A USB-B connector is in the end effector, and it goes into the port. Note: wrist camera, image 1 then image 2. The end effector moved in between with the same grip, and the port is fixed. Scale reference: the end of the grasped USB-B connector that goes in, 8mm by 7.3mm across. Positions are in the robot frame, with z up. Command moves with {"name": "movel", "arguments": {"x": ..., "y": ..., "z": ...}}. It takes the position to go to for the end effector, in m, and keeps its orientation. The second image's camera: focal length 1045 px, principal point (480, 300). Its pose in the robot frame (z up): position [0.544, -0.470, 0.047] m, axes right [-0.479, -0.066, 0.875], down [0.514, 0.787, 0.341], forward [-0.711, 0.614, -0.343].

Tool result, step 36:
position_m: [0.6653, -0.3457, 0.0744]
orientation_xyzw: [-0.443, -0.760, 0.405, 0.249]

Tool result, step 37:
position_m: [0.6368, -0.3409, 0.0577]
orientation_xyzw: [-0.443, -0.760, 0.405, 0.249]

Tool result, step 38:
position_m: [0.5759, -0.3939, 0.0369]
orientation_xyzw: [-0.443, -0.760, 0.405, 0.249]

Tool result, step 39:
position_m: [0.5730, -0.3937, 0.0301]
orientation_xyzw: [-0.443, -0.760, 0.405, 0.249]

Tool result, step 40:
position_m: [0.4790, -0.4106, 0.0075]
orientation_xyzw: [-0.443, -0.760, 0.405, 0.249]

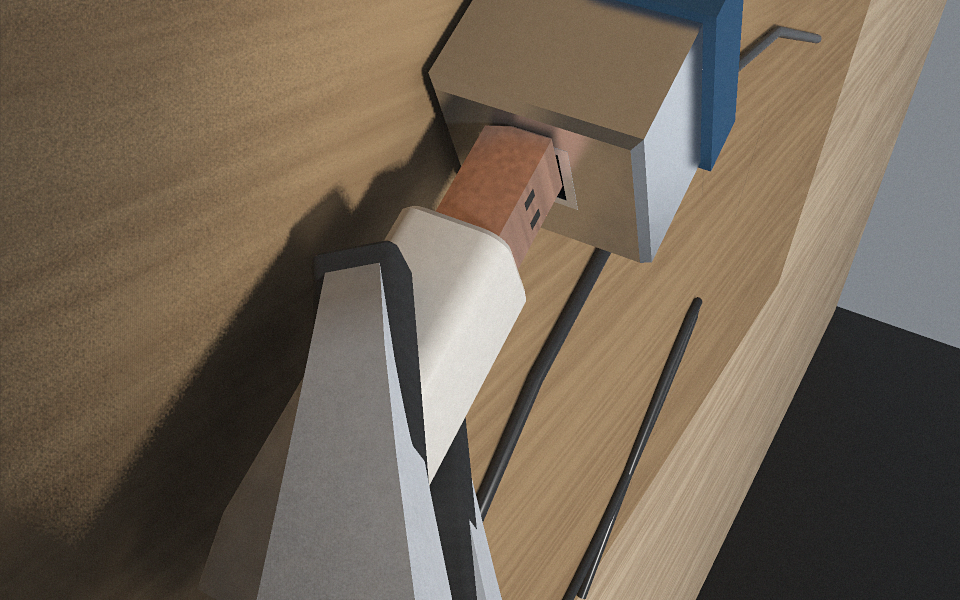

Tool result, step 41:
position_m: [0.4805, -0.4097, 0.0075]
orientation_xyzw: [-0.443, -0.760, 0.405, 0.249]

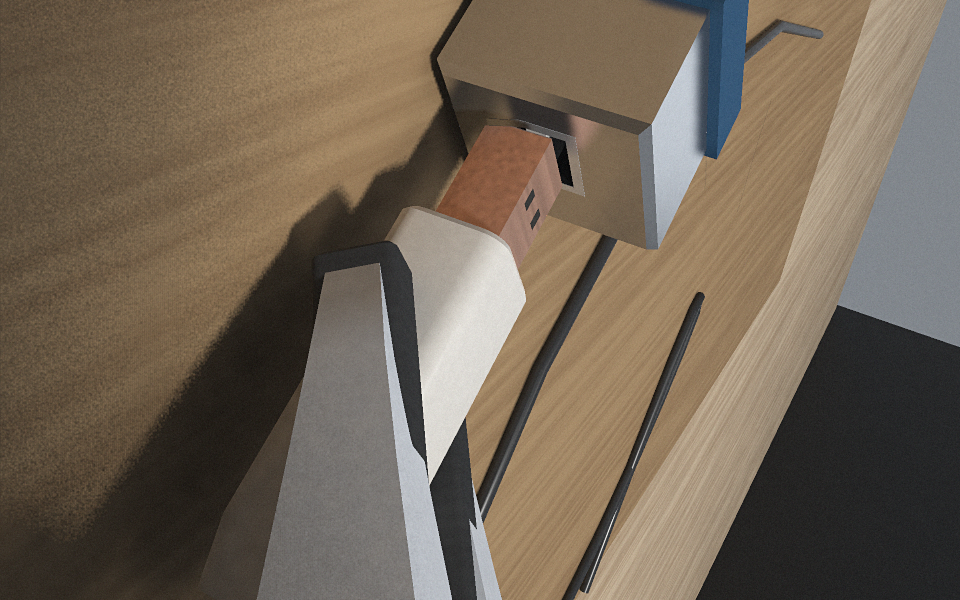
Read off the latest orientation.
[-0.443, -0.760, 0.405, 0.249]
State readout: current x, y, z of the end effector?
[0.4805, -0.4097, 0.0075]
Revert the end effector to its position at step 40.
{"name": "movel", "arguments": {"x": 0.4790, "y": -0.4106, "z": 0.0075}}
